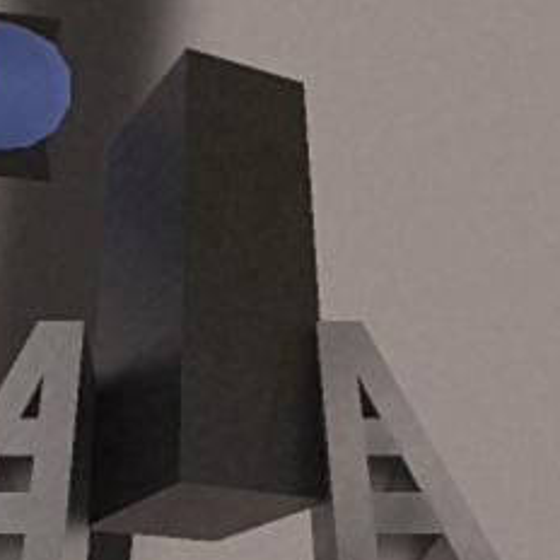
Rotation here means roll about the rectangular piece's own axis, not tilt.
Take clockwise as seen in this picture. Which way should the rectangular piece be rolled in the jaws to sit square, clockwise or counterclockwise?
counterclockwise

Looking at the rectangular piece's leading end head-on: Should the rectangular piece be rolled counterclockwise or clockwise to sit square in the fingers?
clockwise

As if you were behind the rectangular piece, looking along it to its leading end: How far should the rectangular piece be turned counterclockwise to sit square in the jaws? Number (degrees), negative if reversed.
26
